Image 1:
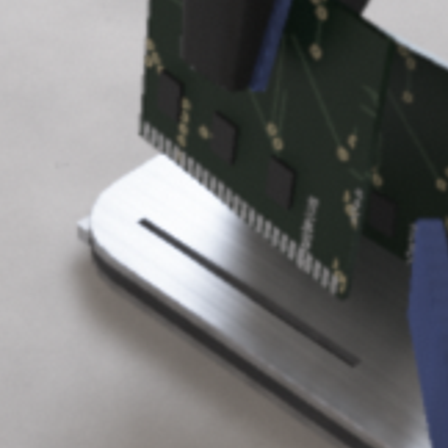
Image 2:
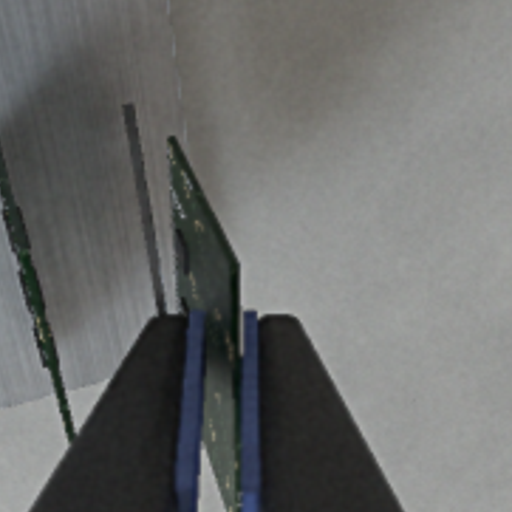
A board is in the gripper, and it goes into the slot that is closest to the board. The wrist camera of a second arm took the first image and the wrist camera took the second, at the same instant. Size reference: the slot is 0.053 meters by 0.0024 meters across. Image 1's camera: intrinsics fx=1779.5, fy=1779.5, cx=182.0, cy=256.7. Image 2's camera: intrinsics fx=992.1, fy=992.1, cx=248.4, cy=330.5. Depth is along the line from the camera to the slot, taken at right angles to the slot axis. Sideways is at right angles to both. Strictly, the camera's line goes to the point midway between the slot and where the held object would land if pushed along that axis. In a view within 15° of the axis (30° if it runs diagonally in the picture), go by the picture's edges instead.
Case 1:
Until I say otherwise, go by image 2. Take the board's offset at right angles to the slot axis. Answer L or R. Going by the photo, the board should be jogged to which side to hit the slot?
L
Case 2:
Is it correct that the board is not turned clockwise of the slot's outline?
No
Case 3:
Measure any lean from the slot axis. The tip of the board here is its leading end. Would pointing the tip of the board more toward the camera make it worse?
No
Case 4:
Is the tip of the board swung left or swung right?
It's swung right.
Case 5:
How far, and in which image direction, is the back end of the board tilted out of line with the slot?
3° to the left
